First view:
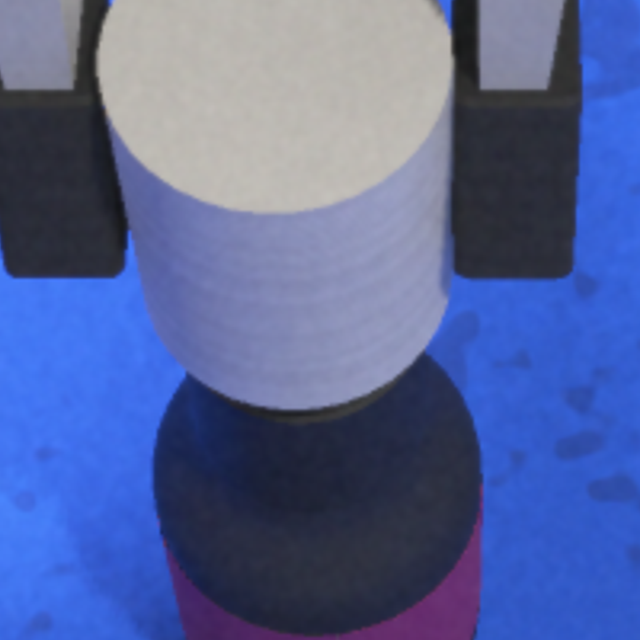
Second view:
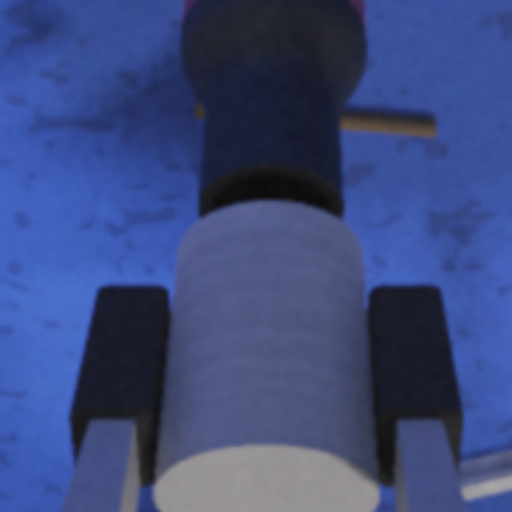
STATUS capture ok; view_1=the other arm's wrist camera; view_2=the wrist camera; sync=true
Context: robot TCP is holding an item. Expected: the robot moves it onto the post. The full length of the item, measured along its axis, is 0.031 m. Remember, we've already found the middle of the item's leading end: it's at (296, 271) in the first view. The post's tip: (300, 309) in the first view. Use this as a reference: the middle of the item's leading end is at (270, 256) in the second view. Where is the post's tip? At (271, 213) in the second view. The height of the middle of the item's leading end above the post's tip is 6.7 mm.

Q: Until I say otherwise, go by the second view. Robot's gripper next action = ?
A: It's lined up and straight, so slide it straight on.
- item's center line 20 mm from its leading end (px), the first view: (283, 138)
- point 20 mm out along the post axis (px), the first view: (288, 182)
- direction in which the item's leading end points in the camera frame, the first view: [-0.01, 0.32, 0.95]
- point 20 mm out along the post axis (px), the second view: (268, 349)
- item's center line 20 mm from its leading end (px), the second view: (268, 404)
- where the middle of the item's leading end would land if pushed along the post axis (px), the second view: (271, 214)
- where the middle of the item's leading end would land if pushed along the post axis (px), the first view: (301, 311)
